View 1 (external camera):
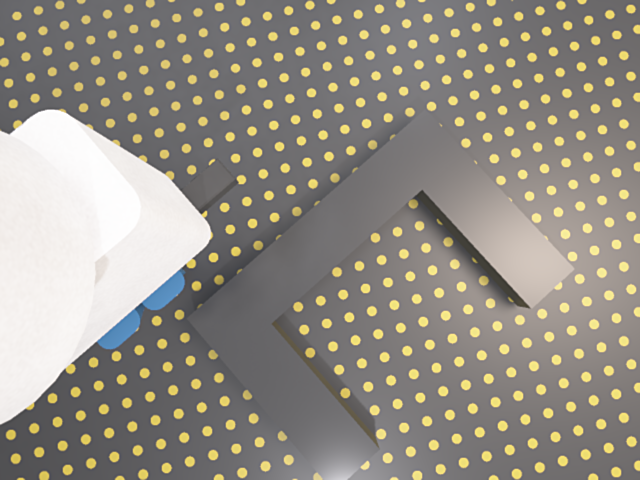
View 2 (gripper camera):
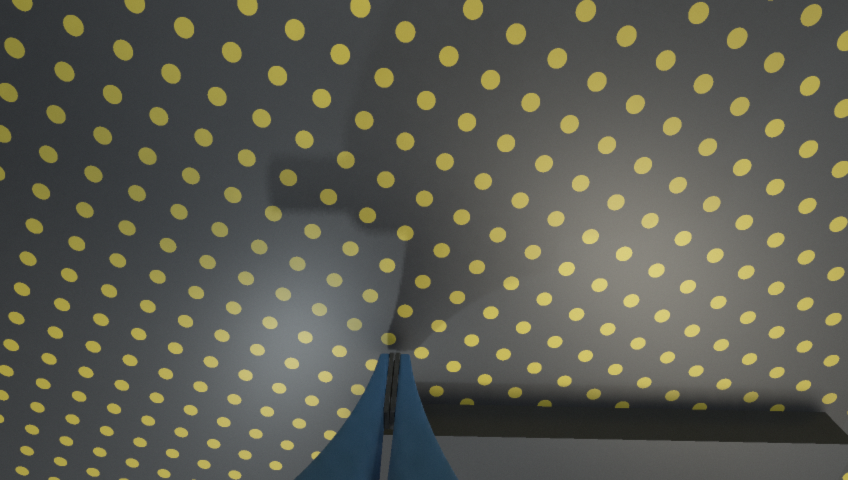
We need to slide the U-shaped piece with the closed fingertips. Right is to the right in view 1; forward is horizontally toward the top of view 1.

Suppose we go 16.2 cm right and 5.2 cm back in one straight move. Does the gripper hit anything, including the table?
Yes.
